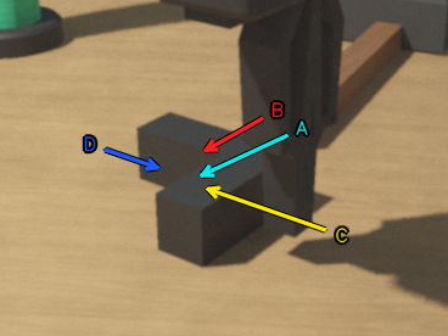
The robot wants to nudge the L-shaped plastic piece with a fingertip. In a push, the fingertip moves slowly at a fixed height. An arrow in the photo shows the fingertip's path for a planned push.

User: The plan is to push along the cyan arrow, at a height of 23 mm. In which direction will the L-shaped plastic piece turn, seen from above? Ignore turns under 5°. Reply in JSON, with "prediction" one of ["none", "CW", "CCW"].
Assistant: {"prediction": "none"}
